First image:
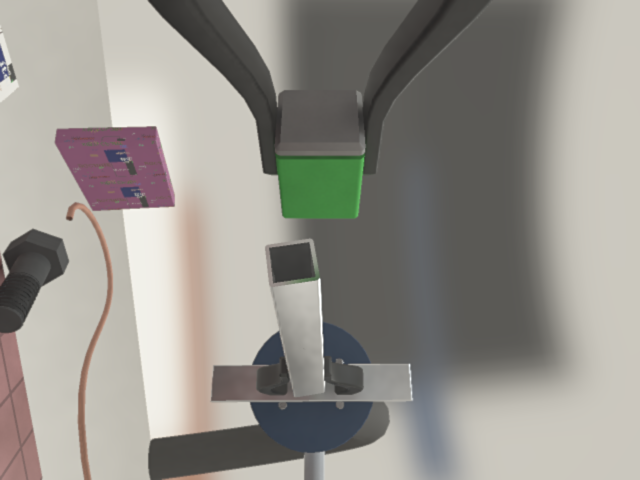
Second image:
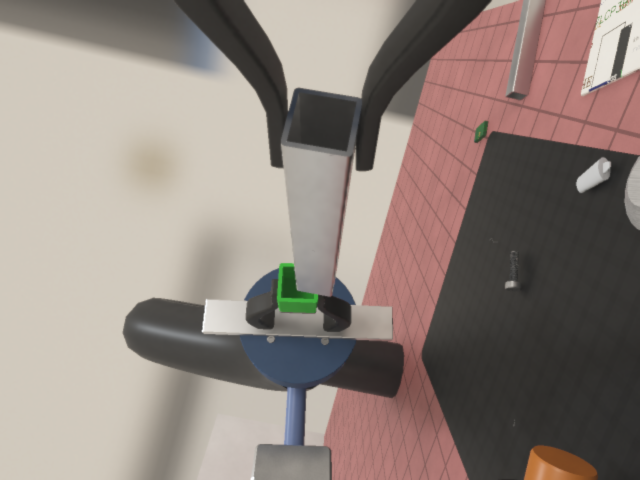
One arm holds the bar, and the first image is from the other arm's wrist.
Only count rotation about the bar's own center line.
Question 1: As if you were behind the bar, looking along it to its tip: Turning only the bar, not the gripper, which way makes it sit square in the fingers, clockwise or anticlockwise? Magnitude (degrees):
anticlockwise, 8.9 deg

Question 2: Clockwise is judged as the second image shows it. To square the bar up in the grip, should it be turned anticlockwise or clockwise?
anticlockwise

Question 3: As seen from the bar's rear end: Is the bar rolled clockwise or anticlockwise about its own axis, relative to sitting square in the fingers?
clockwise

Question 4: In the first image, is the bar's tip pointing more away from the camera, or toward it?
toward

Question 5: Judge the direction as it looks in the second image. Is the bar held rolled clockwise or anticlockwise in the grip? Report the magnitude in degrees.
clockwise, 8.9 deg
